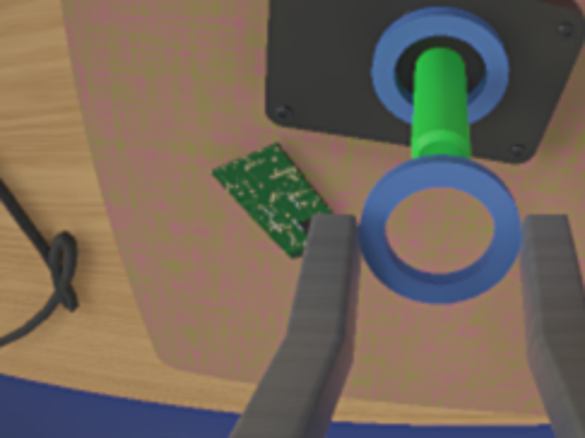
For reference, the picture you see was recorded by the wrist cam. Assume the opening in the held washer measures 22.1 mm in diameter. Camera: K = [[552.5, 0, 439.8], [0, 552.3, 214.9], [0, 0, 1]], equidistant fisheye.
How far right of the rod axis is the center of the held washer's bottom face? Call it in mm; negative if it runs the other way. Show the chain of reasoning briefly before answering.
Leading end at (440, 227), rod at (441, 157)
Gap along the axis ≈ 6.5 mm
Pushed straight on, it lands at (439, 204)
Its miss has a component of 1.5 px left
Scale that way ≈ 4.94 px/mm
Offset = 1.5 / 4.94 = 0.3 mm
Answer: -0.3
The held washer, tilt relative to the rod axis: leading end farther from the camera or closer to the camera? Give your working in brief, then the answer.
If it were straight, the held washer would be seen about 48° from end-on
It's seen about 29° from end-on
Its back end leans 48 - 29 = 19° closer to the camera, so its leading end points farther from the camera
Answer: Farther
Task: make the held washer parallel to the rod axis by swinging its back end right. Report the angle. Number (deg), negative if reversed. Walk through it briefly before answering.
Leading end at (440, 227)
10 mm back along its center line: (440, 253)
If it were straight, that would be at (440, 266)
The difference has a component of 0.7 px right
At about 5.29 px/mm, that's 0.7 / 5.29 = 0.1 mm
Its back end leans asin(0.1 / 10) = 1° that way, so its leading end points left
Answer: -1
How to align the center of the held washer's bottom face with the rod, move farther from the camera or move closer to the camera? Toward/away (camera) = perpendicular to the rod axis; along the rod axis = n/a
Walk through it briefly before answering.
Leading end at (440, 227), rod at (441, 157)
Gap along the axis ≈ 6.5 mm
Pushed straight on, it lands at (439, 204)
Its miss has a component of 46.7 px farther from the camera
Scale that way ≈ 3.57 px/mm
Offset = 46.7 / 3.57 = 13.1 mm
Answer: Closer
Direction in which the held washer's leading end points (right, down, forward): [-0.02, -0.46, 0.89]
